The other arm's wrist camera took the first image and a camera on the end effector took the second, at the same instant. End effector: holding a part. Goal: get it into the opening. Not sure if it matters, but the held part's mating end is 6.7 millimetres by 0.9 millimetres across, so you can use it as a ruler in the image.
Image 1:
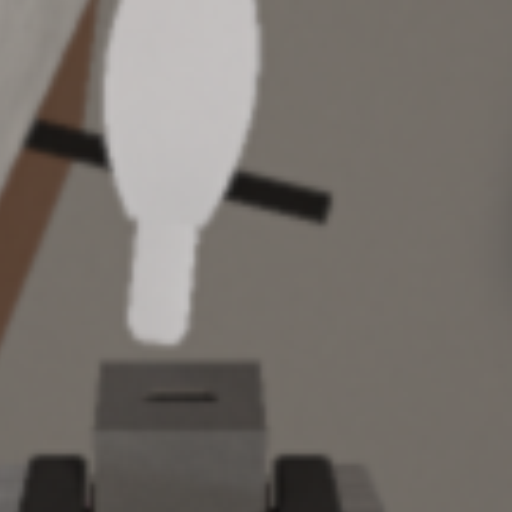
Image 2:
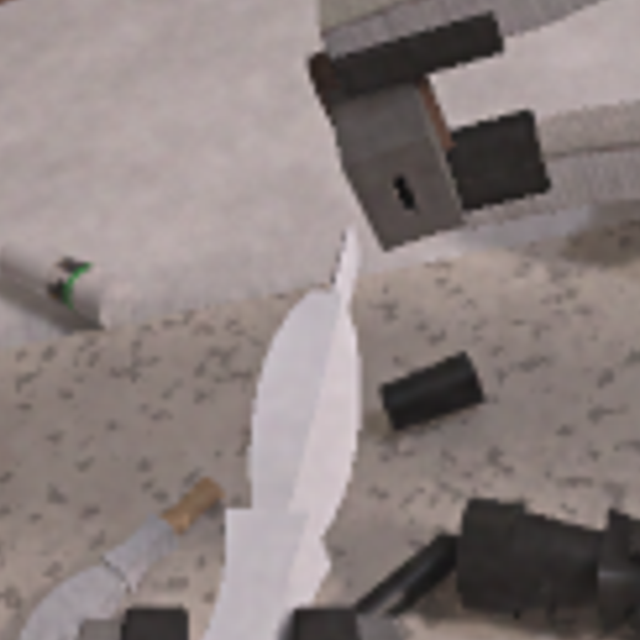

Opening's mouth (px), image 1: (180, 394)
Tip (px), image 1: (155, 341)
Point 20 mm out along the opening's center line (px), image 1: (180, 227)
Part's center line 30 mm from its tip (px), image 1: (182, 76)
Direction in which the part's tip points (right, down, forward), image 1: [-0.10, 0.99, 0.07]
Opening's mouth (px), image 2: (405, 196)
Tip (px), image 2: (353, 234)
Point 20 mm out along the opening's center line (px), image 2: (434, 311)
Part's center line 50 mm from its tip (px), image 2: (271, 568)
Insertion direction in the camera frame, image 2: [-0.10, -0.67, 0.73]
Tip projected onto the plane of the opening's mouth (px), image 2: (352, 230)
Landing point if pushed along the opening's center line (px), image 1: (155, 348)
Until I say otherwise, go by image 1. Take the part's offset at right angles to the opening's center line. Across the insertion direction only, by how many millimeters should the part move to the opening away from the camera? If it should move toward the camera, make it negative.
-8.4 mm
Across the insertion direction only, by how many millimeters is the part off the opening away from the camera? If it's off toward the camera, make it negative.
+8.4 mm
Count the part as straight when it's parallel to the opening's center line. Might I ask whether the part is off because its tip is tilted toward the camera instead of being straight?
Yes
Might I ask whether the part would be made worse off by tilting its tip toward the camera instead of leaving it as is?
Yes
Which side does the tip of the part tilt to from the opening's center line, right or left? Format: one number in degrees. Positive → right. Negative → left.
-6.1
